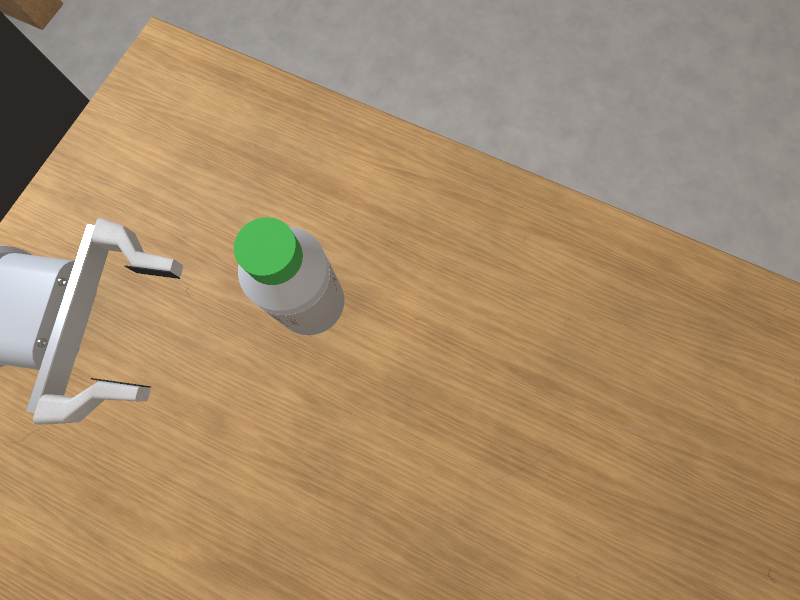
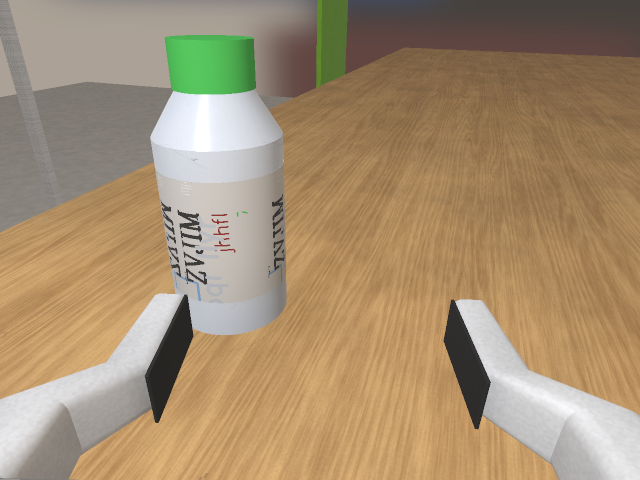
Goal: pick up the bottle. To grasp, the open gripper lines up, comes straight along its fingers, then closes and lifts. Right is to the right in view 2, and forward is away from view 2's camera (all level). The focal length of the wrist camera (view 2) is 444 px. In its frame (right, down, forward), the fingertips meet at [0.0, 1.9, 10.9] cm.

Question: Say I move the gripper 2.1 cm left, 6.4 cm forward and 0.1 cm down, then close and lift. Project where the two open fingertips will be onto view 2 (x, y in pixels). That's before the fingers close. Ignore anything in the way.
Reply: [178, 213] and [347, 216]

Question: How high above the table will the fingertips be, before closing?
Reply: 4.3 cm

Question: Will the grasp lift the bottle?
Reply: No.
